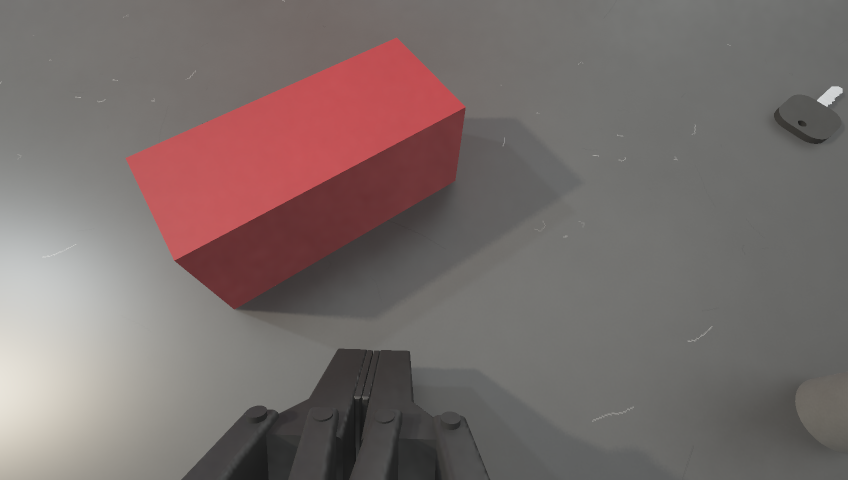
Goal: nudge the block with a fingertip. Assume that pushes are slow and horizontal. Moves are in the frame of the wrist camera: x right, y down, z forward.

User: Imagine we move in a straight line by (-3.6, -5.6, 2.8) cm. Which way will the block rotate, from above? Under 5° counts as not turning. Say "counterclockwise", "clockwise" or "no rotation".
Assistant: clockwise
